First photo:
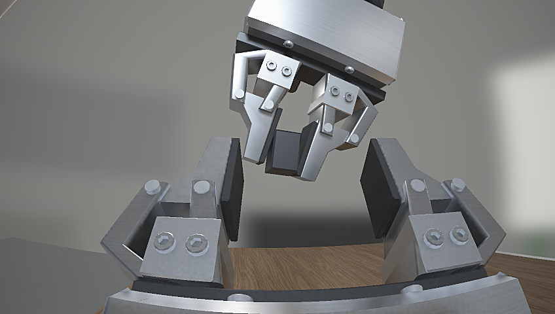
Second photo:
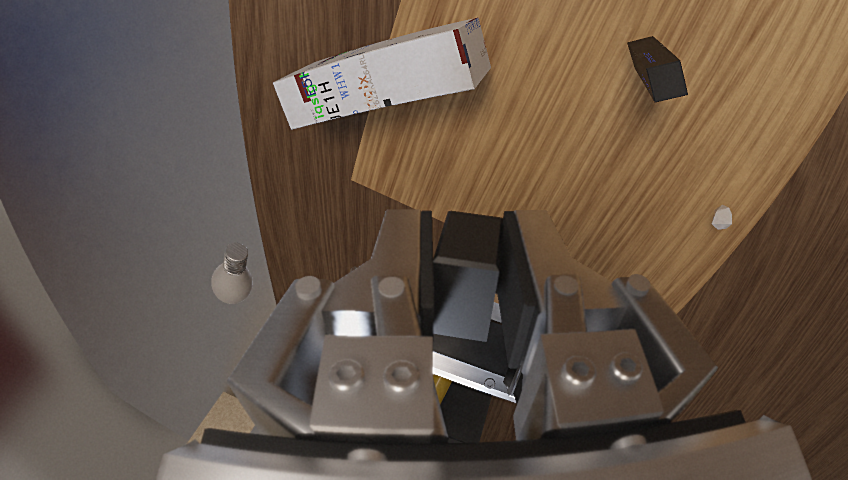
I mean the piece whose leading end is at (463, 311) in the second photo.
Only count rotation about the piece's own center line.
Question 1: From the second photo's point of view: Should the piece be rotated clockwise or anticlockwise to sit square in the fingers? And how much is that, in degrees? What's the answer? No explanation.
12 deg anticlockwise
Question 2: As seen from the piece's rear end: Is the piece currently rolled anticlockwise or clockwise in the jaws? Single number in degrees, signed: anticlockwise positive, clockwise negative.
-12
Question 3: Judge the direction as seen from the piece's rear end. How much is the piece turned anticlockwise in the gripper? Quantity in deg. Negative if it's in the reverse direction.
-12
